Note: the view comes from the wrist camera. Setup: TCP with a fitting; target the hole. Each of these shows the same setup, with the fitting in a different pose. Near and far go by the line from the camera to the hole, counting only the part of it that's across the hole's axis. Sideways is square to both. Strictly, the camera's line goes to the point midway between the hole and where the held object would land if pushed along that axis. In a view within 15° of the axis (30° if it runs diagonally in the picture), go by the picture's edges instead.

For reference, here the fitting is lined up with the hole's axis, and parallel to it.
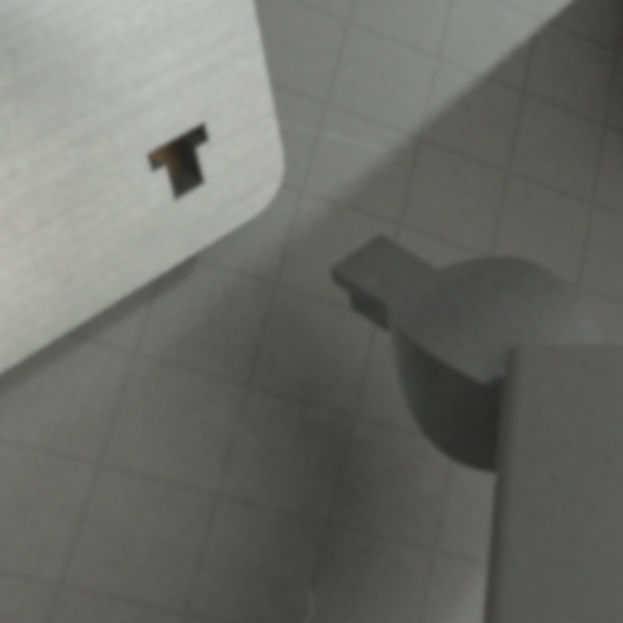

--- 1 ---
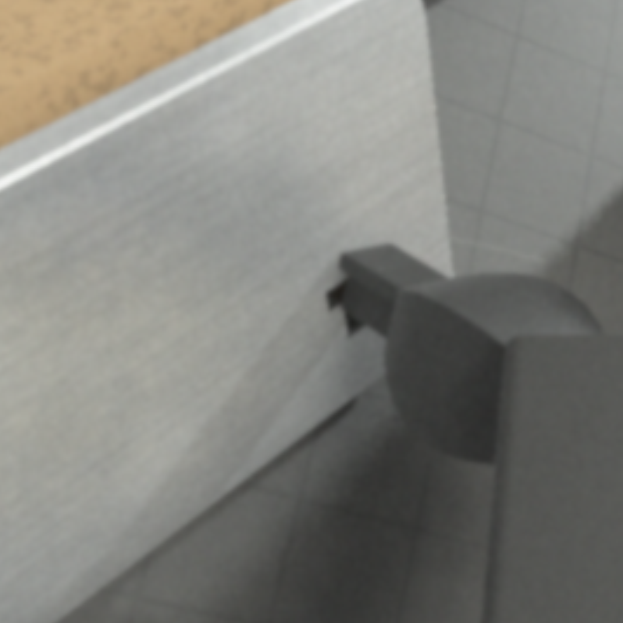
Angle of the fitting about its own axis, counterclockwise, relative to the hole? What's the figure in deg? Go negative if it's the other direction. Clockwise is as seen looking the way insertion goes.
-25
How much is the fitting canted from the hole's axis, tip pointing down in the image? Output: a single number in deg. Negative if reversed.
0
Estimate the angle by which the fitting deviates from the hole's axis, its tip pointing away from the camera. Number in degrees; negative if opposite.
0
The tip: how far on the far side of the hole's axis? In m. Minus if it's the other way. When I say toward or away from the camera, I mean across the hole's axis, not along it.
-0.0030
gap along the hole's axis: 0.0002 m

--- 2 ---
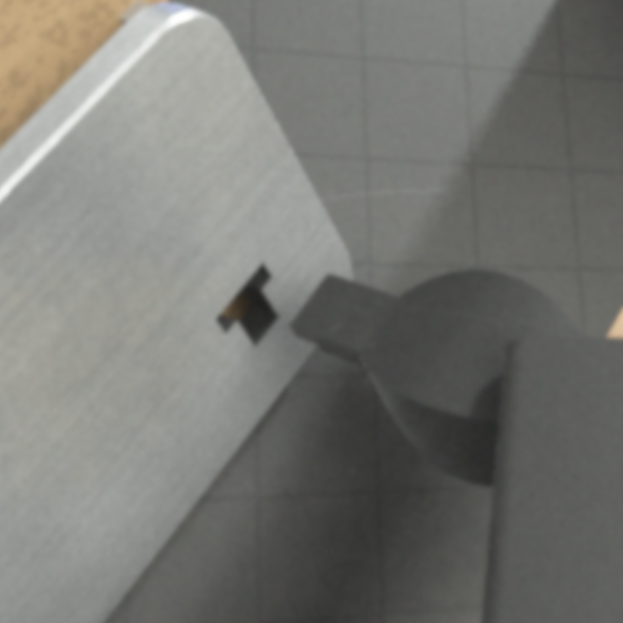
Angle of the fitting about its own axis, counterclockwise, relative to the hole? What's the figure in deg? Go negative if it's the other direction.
-2
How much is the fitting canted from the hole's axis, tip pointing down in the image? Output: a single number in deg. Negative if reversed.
3
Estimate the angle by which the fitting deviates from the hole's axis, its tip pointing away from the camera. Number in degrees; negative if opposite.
-1
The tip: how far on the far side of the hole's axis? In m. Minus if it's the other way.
-0.0032
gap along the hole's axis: 0.0112 m

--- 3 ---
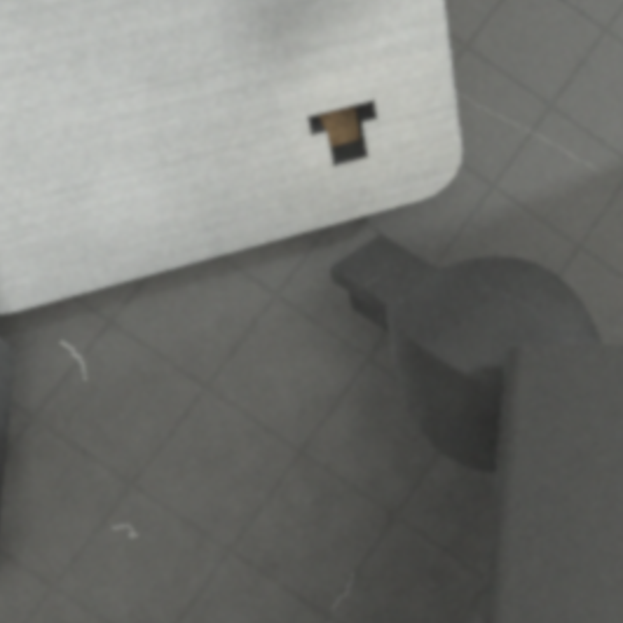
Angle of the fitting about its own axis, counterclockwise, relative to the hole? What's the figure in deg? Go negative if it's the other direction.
-2
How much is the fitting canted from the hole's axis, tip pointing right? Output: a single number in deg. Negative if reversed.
-27
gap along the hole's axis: 0.0265 m
